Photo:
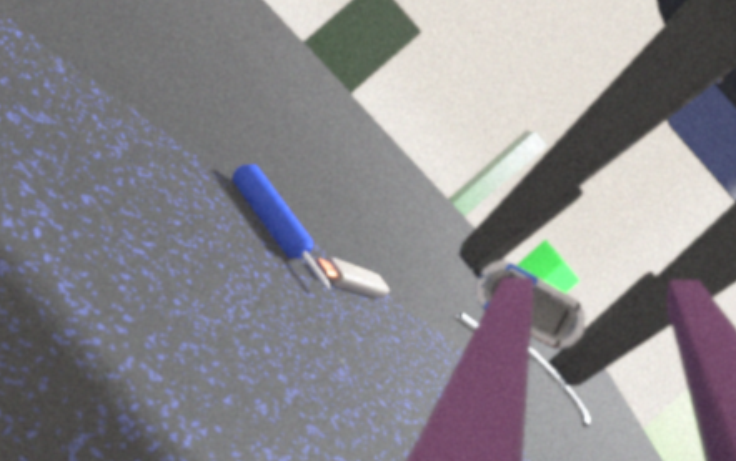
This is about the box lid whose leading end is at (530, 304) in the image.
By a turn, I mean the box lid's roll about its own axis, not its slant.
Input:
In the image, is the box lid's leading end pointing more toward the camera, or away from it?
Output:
toward

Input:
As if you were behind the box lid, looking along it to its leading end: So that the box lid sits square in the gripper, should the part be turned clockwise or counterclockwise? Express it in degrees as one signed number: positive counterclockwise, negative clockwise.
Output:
21
